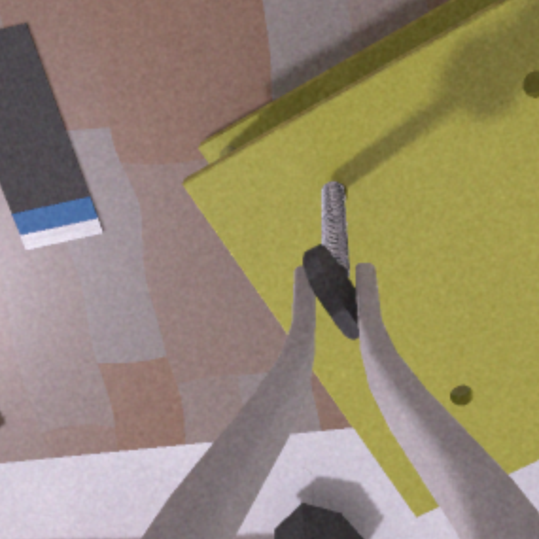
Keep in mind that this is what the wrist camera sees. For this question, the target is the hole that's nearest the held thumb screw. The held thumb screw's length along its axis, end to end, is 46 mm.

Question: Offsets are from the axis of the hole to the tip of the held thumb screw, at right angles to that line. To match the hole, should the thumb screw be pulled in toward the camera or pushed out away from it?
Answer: Pushed out

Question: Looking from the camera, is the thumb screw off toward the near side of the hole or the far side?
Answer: Near side

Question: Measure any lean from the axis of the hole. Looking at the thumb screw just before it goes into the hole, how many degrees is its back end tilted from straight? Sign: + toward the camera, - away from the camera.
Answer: -3°

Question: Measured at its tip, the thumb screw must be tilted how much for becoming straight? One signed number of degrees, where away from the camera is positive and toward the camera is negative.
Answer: +3°

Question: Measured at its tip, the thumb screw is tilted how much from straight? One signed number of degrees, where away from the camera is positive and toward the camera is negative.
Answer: -3°
